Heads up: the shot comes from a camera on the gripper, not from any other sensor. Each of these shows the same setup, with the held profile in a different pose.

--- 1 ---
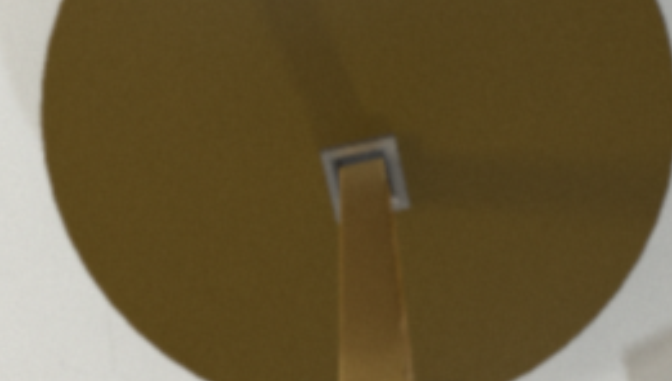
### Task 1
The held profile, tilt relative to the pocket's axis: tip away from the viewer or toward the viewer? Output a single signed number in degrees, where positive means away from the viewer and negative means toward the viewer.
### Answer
0

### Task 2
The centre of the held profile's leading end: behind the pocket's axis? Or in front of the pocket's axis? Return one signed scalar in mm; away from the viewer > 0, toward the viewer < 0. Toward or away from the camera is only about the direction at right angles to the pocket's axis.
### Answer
+0.1

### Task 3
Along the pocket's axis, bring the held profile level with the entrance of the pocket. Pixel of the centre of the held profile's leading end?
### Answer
[365, 180]

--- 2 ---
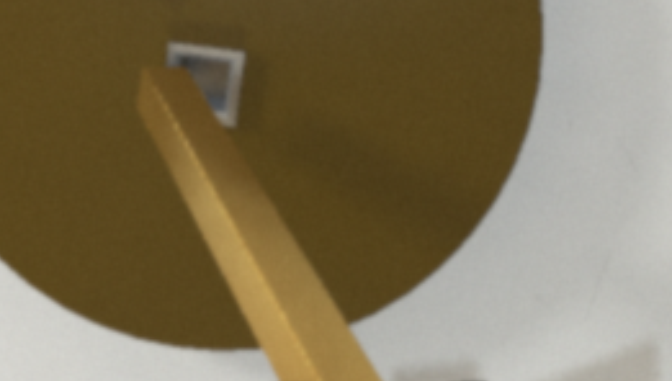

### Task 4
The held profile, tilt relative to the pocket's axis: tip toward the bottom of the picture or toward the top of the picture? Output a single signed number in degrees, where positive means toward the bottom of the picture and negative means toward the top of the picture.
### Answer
-18

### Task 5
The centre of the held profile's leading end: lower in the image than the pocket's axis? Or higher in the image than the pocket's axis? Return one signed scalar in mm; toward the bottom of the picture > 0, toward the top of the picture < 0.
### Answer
-0.8

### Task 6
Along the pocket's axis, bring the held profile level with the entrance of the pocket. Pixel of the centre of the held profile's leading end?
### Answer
[169, 80]

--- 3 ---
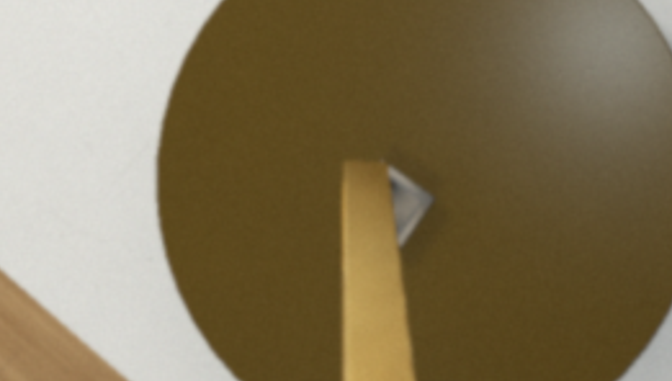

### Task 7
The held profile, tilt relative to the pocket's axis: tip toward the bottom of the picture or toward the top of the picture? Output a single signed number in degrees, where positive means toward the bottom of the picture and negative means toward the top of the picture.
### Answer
-20

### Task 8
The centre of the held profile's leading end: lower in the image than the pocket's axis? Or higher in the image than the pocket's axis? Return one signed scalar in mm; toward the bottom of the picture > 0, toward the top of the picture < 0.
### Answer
-4.4

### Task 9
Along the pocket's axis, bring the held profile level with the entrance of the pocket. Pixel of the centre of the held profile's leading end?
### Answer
[400, 189]

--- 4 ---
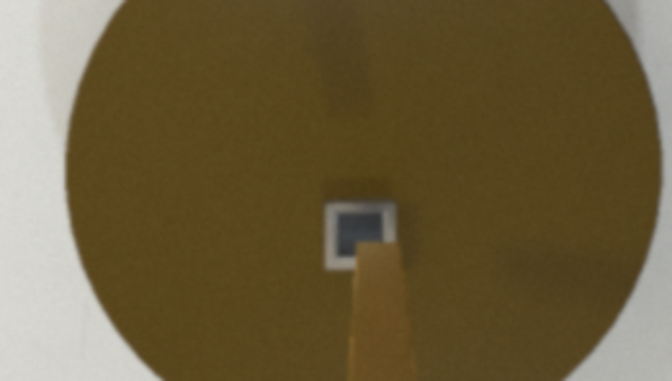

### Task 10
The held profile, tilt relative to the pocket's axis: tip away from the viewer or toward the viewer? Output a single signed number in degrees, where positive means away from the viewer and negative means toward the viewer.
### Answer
+10

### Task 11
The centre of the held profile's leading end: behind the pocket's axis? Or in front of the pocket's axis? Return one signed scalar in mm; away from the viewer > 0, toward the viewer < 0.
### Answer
-0.1

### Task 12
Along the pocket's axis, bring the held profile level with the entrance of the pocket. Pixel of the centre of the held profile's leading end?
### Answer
[376, 235]

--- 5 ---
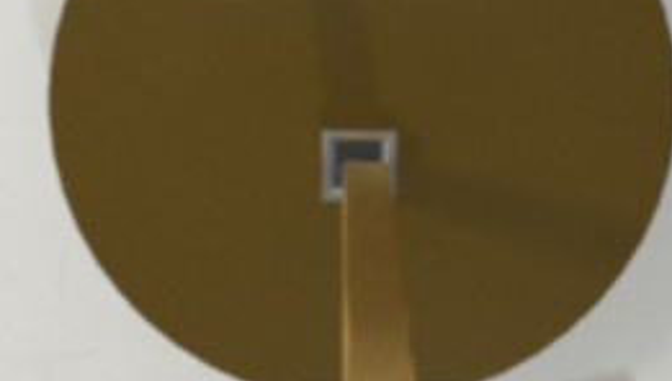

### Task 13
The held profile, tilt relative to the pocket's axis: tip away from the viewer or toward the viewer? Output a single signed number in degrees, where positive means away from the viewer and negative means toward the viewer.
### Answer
0

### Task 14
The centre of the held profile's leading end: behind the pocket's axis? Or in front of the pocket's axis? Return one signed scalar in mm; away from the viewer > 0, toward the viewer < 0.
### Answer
+1.9

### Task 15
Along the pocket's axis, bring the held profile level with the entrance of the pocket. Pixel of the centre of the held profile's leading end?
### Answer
[364, 174]

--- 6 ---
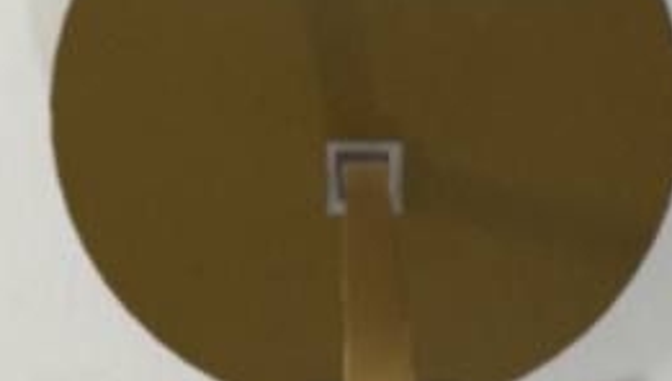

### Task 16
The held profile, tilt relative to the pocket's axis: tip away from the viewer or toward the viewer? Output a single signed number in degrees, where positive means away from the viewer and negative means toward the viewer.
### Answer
0

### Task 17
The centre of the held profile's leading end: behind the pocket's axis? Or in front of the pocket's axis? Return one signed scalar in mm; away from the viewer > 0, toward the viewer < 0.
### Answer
0.0

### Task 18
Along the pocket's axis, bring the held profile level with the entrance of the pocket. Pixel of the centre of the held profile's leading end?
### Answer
[364, 178]
